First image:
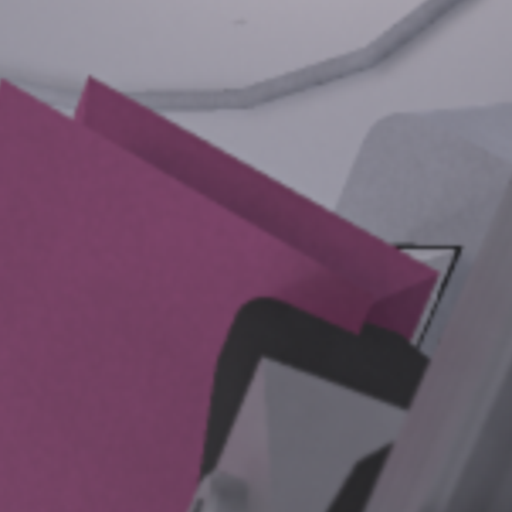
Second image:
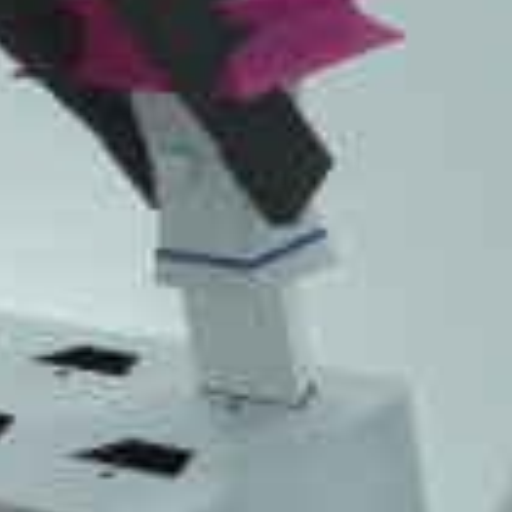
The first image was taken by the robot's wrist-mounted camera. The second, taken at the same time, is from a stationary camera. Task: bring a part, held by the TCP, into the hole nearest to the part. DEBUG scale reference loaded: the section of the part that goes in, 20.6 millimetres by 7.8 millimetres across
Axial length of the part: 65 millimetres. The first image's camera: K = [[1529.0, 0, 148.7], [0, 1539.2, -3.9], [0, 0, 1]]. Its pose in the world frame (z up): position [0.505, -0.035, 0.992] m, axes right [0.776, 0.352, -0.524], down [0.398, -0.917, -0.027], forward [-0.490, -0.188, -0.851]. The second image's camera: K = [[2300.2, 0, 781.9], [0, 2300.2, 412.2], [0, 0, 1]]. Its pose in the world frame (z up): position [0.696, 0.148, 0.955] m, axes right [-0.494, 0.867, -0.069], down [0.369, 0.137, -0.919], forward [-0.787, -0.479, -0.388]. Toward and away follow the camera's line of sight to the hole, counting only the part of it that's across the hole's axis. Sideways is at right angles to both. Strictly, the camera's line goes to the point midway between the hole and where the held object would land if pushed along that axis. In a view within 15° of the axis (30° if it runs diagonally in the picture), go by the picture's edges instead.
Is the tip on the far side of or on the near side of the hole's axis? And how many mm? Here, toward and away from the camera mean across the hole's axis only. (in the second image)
0.0 mm
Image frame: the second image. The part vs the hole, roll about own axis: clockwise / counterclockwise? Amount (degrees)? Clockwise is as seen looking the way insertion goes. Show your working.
Across its tip, its midline runs from (220, 380) to (312, 396)
Matched to the hole, that would run from (220, 380) to (312, 396)
So it's rolled about 0°
=> 0°
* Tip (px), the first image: (393, 313)
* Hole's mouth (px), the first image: (394, 312)
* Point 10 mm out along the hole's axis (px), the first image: (358, 326)
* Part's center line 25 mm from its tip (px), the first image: (297, 350)
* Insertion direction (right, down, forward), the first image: [0.52, 0.03, 0.85]
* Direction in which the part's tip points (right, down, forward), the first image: [0.52, 0.03, 0.85]
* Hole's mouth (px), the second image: (266, 389)
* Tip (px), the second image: (266, 388)
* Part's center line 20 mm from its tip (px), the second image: (245, 265)
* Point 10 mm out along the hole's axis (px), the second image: (256, 328)
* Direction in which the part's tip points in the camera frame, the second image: [0.07, 0.92, 0.39]
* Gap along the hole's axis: 0.1 mm
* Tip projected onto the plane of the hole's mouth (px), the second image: (266, 389)
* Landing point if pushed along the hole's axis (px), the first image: (394, 312)
